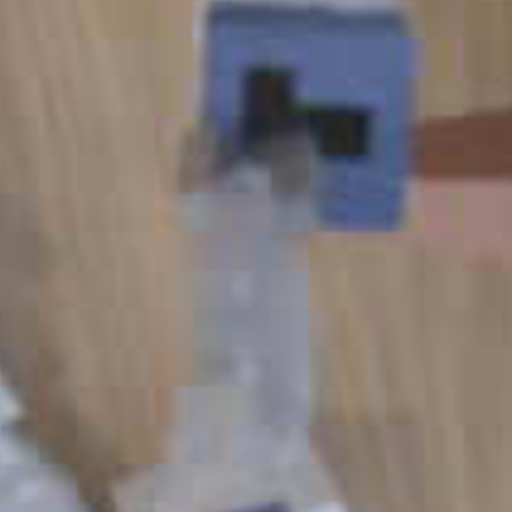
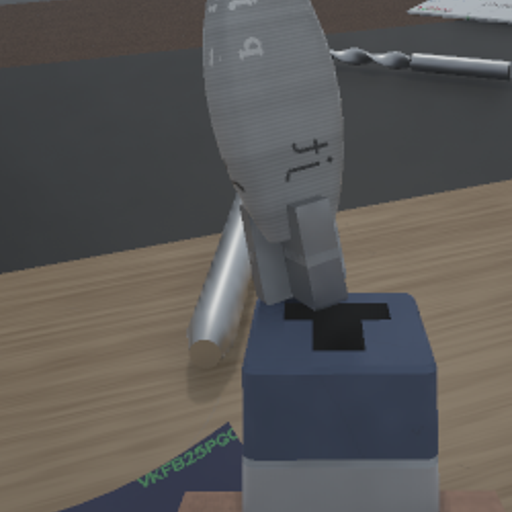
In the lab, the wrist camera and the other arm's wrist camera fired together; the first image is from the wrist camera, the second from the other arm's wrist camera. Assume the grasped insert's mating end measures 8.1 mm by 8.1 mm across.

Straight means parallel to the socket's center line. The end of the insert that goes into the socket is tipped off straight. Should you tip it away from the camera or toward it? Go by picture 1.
away
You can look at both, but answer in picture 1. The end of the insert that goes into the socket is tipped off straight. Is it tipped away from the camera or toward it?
toward
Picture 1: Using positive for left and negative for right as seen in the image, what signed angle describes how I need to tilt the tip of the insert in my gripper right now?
6°
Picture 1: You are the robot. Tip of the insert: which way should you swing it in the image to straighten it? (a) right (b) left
b
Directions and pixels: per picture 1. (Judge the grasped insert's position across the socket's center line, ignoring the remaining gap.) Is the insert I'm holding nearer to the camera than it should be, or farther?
It's farther than it should be.
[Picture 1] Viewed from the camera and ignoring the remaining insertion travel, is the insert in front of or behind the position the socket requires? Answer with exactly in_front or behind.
behind
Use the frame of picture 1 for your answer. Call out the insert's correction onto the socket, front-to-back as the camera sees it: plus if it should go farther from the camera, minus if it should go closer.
-1 mm
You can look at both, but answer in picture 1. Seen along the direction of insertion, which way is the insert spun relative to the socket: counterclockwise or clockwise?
It's spun counterclockwise.
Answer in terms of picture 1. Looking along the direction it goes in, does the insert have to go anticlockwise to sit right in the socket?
No
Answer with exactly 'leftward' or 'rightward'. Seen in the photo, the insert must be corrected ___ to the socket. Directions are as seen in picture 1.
rightward
